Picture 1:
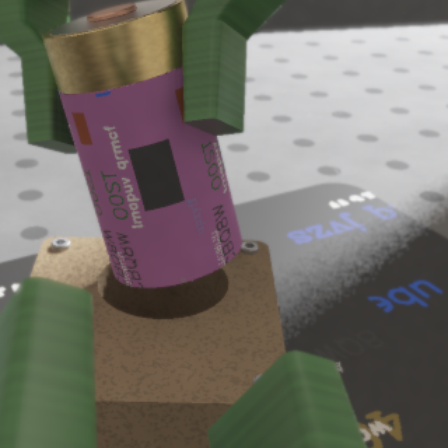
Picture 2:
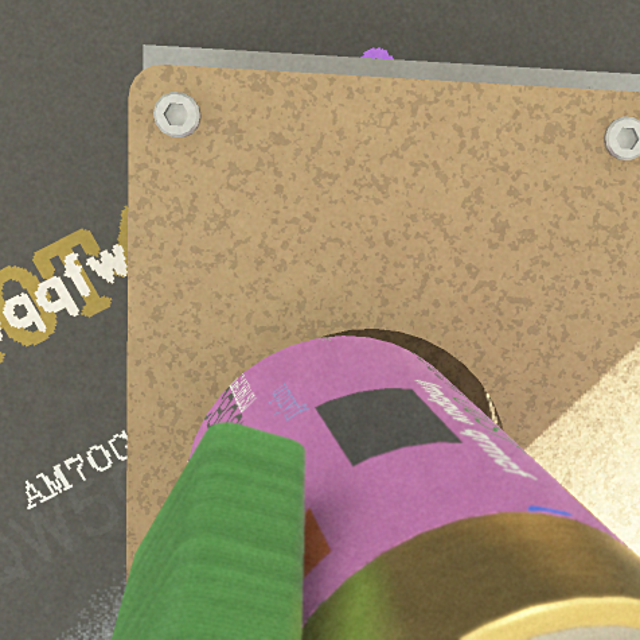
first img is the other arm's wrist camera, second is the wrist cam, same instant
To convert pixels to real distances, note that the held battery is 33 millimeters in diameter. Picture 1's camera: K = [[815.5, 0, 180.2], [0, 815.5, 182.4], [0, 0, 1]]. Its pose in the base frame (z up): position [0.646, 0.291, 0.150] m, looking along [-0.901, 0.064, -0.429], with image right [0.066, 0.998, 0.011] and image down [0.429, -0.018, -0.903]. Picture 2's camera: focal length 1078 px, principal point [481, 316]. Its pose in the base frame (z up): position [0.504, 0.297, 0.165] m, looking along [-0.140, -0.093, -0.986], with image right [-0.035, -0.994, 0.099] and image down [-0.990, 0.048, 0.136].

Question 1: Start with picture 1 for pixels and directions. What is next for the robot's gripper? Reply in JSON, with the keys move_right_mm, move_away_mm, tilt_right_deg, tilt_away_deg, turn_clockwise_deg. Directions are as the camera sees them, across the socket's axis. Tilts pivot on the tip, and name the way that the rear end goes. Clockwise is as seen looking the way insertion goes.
{"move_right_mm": -3.7, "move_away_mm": 1.1, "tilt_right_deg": 14, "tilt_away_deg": -6, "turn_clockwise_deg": 0}
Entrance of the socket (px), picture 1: [162, 281]
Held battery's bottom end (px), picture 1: [177, 255]
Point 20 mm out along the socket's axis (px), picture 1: [163, 211]
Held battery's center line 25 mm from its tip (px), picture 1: [152, 163]
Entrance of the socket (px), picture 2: [369, 466]
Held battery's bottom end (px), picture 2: [336, 477]
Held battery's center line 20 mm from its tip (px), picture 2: [382, 555]
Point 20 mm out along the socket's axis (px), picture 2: [369, 520]
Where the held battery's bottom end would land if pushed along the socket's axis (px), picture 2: [338, 458]
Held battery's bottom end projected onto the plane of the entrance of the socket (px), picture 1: [177, 283]
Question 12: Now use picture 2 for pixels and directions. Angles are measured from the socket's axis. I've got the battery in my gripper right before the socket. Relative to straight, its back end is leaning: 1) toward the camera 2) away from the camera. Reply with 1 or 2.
2
